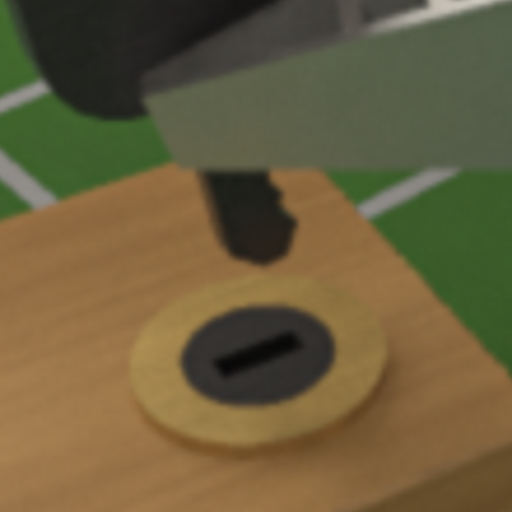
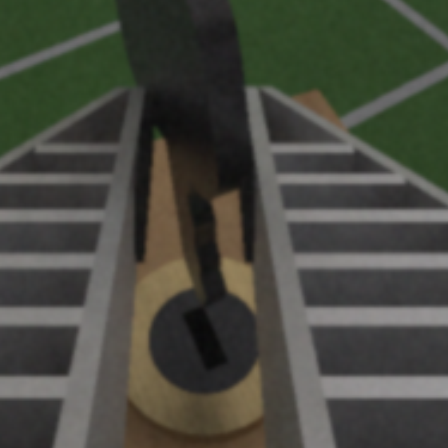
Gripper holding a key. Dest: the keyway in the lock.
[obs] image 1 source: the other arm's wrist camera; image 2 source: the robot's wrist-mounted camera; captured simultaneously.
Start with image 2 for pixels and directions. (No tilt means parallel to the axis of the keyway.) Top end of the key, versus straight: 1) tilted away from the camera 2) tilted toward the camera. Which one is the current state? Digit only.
1

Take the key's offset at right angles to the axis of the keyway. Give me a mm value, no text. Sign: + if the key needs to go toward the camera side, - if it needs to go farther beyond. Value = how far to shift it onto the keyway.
-1.7

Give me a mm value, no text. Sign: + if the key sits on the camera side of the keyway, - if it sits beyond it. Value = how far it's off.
1.7

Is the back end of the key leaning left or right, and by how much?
Left, 5°

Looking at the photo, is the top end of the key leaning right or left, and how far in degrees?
Left, 5°

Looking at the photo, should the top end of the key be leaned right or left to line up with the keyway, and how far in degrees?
Right, 5°

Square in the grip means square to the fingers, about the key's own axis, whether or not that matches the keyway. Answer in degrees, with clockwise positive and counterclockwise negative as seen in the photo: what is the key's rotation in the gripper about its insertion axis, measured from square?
-23°

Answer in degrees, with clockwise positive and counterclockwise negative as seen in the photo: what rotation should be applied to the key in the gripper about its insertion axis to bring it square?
+23°

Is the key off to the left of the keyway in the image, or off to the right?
It's off to the right.

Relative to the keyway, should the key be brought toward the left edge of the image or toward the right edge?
It should be brought toward the left edge.

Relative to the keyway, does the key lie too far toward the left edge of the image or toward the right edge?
It lies too far toward the right edge.
